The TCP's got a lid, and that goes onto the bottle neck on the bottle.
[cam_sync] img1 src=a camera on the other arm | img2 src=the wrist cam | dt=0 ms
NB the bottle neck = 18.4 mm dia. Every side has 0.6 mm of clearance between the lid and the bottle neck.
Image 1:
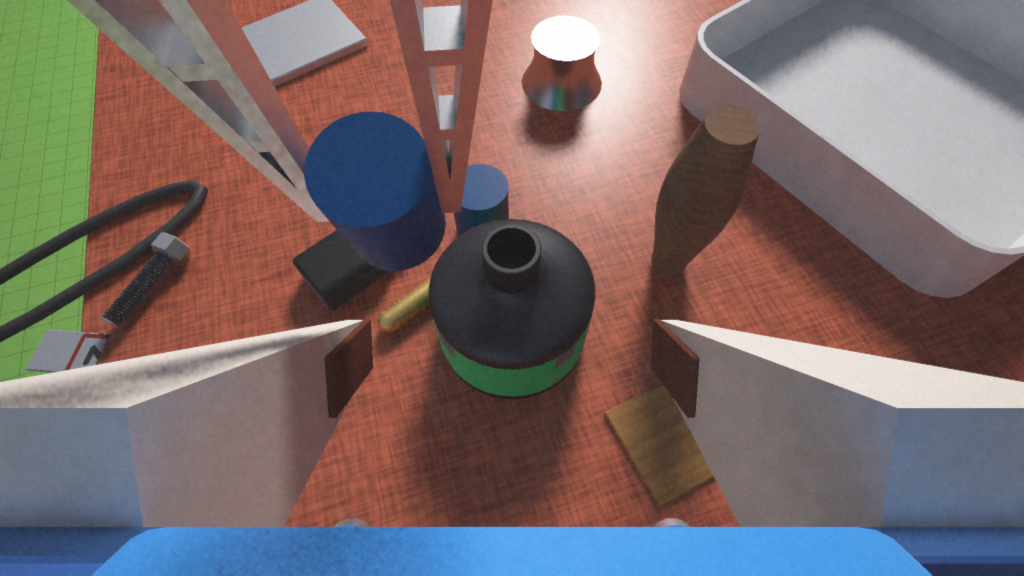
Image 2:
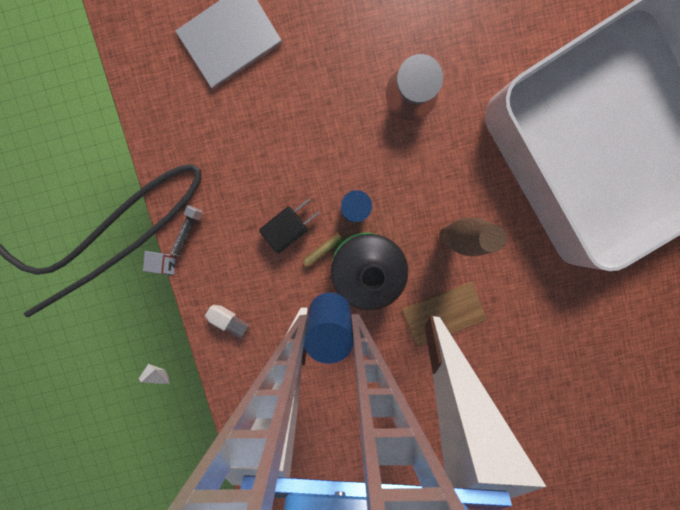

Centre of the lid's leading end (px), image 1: (397, 224)
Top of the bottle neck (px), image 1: (511, 247)
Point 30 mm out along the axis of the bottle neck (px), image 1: (510, 184)
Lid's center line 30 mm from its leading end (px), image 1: (368, 168)
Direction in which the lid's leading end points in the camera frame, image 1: [-0.03, 0.24, 0.97]
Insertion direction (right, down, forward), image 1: [0.01, 0.48, 0.87]
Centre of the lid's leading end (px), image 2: (329, 310)
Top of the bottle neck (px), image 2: (373, 278)
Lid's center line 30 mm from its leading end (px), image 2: (328, 343)
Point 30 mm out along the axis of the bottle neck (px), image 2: (378, 287)
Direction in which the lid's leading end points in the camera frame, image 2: [-0.01, -0.36, 0.93]
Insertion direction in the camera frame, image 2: [0.00, -0.10, 1.00]
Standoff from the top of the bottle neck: 33.4 mm
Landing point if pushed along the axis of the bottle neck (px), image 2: (331, 297)
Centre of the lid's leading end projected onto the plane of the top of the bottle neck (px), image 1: (418, 290)

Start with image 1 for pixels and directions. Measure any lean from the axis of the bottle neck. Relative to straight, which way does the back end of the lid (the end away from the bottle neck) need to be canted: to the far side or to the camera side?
Far side

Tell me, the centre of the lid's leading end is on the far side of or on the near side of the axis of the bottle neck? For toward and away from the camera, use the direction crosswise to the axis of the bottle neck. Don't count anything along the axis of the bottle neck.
Near side

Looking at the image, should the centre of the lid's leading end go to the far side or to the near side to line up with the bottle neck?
Far side

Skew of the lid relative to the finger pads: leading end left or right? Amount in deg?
Left, 0.6°

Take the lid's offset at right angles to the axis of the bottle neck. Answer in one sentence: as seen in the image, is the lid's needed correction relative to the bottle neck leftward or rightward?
Its needed correction is rightward.

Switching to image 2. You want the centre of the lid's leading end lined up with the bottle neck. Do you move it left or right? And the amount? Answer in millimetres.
Right, 28.3 mm

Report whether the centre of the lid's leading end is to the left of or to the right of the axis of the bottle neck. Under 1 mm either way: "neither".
Left

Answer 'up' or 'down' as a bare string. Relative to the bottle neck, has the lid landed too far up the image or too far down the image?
down
